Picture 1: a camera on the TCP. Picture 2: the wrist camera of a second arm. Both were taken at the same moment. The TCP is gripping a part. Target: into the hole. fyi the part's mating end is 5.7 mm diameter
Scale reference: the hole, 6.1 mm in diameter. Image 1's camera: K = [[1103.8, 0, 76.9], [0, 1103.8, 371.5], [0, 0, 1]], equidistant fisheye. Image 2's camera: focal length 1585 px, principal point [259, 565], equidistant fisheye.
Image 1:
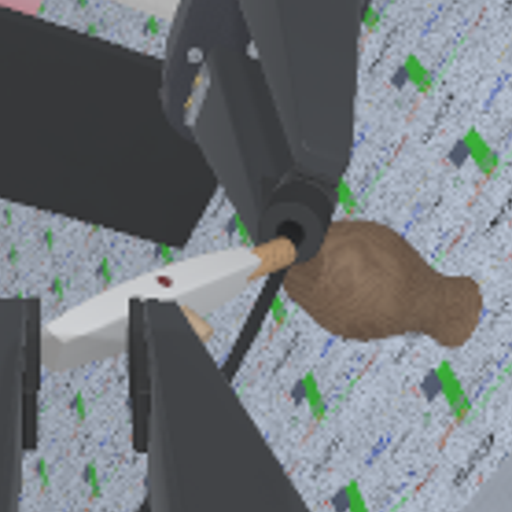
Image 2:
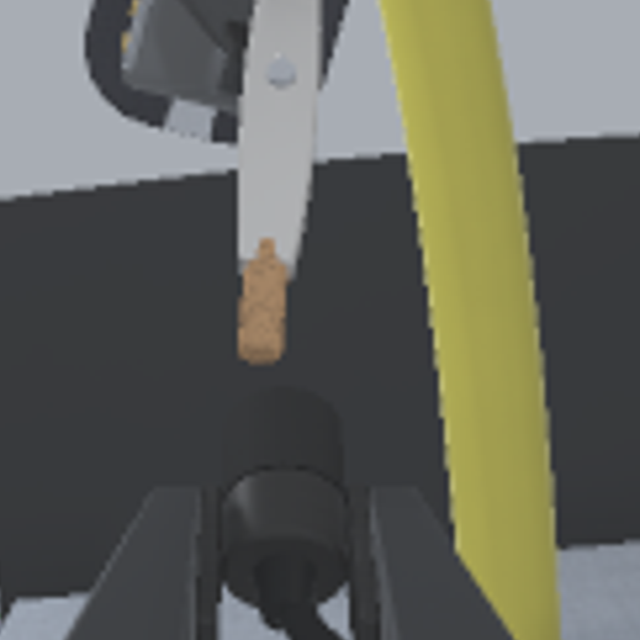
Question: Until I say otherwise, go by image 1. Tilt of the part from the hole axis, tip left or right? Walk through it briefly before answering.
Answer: Tip at [284, 251]
50 mm back along its center line: [109, 323]
If it were straight, that would be at [226, 375]
The difference has a component of 129.9 px left
At about 6.12 px/mm, that's 129.9 / 6.12 = 21.2 mm
Its rear end leans asin(21.2 / 50) = 25° that way, so its tip points right
=> Right

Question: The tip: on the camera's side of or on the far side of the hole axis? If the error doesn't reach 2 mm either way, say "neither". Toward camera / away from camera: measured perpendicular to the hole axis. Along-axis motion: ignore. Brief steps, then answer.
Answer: Image 1: tip at [284, 251], hole at [290, 234]
Image 2: tip at [259, 354], hole at [282, 428]
Let g be the gap along the axis, d the offset away from image 1's camera, and s the offset to the right in image 1
s ≈ 0.4 mm
In image 1 it looks 3.6 mm out along the axis: 0.42 g + 0.91 d = 3.6
In image 2 it looks 9.6 mm out along the axis: 0.68 g - 0.01 d - 0.73 s = 9.6
Solving: g = 14.5 mm, d = -2.7 mm
=> Camera's side

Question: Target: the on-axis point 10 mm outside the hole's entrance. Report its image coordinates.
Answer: [281, 252]

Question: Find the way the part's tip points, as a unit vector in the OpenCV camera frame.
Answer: [0.71, -0.32, 0.62]

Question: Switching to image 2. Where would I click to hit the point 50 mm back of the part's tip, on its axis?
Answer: [285, 39]

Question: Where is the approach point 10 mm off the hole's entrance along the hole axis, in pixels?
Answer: [281, 374]

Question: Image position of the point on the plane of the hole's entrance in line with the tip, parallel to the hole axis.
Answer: [259, 431]

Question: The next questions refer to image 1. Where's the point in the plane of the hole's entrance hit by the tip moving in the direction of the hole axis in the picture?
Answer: [297, 224]
